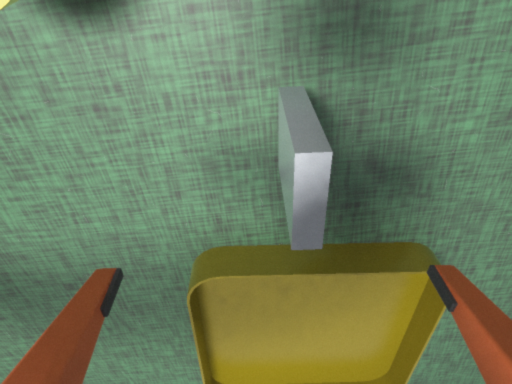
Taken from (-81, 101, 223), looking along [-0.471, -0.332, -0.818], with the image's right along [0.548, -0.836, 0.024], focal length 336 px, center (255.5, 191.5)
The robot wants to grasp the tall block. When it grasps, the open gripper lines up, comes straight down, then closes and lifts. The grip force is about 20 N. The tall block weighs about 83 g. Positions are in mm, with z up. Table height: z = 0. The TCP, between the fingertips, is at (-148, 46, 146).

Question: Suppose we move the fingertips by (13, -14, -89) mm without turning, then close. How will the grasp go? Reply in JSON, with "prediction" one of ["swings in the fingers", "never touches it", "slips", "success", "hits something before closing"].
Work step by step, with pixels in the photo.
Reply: Open fingertips: (205, 140) and (392, 140)
Their height above the table: 56 mm
Way in: clear.
The fingers overlap it by 36 mm from their tips.
Width at the pads: 16 mm
Once gripped, the pads press on it head-on.
Weight: about 83 g
Center of mass: (298, 159), 18 mm horizontally from the middle of where it's gripped
The pads can hold that.
Answer: {"prediction": "success"}
